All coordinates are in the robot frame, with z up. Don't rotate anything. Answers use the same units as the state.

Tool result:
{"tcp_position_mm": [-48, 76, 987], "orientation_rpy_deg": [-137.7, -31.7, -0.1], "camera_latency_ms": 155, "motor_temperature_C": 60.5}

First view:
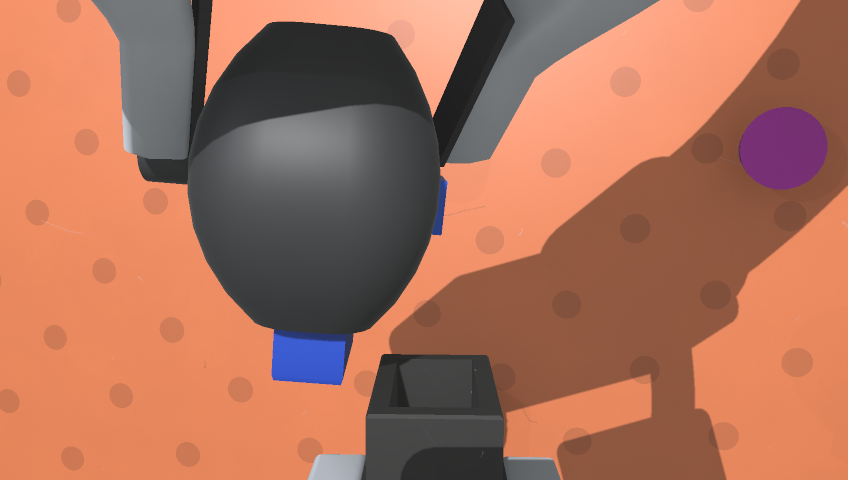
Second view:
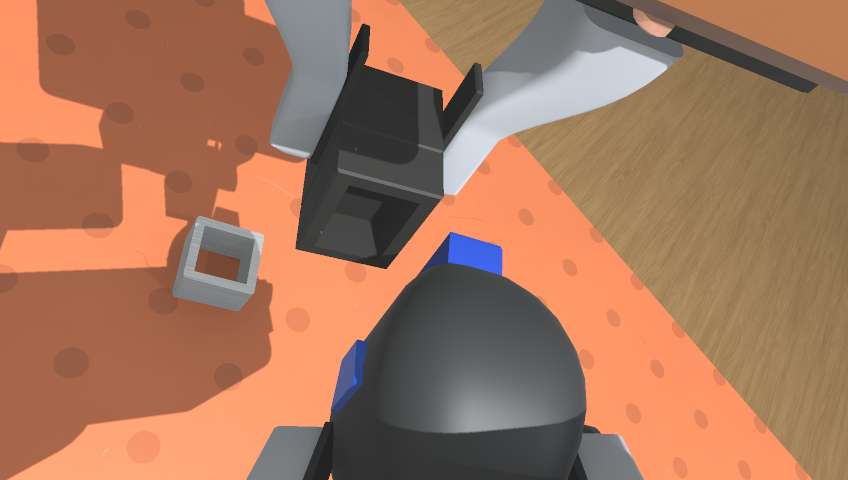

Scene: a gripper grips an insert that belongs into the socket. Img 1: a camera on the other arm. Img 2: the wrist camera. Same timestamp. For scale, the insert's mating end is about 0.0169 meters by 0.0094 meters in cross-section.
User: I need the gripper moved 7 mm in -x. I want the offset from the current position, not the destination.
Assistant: [-7, 0, 0]
